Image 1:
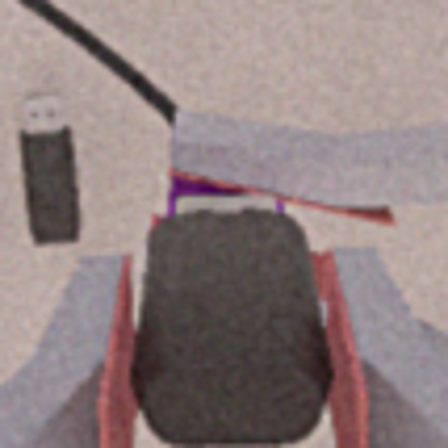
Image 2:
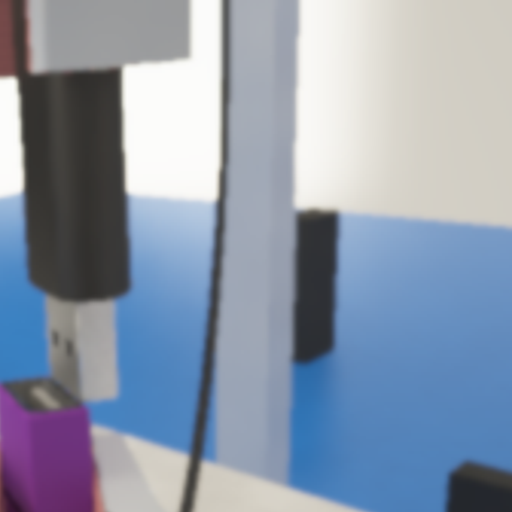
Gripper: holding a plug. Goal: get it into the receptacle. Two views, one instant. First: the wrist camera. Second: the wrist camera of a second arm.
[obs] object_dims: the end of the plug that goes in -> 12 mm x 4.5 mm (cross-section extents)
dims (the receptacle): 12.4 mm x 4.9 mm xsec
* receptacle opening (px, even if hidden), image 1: [226, 253]
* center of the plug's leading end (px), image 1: [226, 213]
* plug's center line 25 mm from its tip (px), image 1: [229, 290]
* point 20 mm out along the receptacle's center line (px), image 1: [228, 318]
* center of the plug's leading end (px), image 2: [82, 387]
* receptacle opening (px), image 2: [39, 394]
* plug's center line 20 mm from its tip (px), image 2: [74, 219]
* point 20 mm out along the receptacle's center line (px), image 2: [29, 225]
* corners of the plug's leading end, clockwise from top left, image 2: [49, 377], [83, 372], [118, 398], [81, 403]
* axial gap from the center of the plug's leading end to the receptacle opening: 0 mm
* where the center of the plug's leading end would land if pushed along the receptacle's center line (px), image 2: [82, 388]
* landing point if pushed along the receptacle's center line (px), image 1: [226, 212]
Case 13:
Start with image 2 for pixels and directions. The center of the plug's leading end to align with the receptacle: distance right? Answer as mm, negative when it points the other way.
-5
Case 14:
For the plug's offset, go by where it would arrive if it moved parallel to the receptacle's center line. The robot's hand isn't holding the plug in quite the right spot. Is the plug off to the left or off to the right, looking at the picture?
It's off to the right.
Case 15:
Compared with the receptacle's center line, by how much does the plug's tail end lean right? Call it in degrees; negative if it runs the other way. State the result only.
0
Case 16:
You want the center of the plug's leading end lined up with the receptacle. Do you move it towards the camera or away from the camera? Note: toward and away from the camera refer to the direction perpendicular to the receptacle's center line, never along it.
towards
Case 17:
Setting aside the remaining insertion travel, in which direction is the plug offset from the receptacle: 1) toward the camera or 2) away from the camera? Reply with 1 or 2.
2
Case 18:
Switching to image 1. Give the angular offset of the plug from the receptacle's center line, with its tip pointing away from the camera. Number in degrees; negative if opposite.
0
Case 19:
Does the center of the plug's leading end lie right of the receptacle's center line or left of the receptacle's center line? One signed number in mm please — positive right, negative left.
0
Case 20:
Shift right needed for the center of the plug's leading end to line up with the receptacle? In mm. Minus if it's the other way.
0
